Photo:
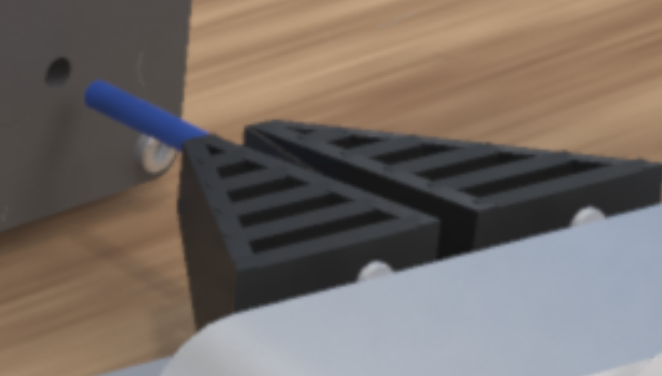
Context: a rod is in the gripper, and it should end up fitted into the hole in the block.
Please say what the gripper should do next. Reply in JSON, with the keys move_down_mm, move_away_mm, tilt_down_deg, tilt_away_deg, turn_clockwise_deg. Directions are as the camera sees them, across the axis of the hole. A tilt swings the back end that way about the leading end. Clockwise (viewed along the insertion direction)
{"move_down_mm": -0.2, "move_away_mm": -3.9, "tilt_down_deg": 1, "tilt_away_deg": 5, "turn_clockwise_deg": 0}
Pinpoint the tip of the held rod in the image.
[94, 93]
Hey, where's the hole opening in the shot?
[58, 73]
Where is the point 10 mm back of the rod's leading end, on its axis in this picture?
[141, 116]
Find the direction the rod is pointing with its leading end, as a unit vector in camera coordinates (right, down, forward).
[-0.69, -0.29, 0.67]
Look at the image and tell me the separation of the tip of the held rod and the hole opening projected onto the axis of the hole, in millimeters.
4.2
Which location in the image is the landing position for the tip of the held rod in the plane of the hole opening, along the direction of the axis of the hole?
[74, 83]
